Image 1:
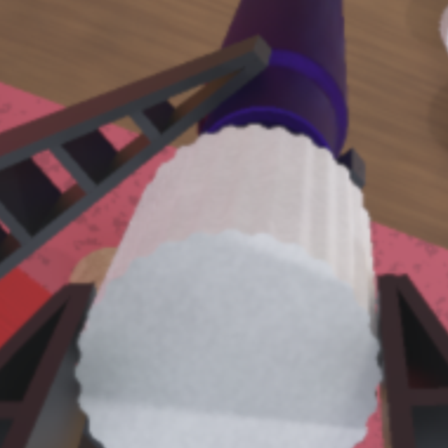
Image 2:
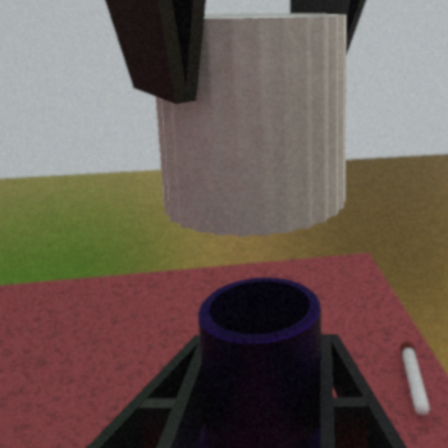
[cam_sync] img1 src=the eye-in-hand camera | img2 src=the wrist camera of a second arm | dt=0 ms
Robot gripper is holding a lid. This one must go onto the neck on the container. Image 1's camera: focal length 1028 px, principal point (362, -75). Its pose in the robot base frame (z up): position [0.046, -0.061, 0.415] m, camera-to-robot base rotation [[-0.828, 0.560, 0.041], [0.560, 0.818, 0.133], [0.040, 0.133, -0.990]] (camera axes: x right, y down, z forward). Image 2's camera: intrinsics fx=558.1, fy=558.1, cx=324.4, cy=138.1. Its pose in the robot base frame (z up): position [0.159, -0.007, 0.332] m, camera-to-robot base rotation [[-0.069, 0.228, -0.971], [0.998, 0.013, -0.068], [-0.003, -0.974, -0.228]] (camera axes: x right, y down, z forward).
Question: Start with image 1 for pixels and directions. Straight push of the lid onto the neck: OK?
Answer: Yes. It's lined up and straight, so push it straight on.
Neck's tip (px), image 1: (262, 178)
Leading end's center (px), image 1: (252, 237)
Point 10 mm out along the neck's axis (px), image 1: (257, 210)
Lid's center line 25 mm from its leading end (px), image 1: (231, 361)
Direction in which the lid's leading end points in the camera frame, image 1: [-0.03, -0.14, 0.99]
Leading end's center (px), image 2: (256, 199)
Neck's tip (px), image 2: (260, 305)
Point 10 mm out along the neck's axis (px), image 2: (257, 246)
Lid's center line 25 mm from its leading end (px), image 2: (250, 29)
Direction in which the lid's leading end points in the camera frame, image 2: [0.00, 0.97, 0.24]
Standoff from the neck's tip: 18 mm
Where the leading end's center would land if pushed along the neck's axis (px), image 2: (260, 305)
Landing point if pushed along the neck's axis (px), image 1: (262, 178)
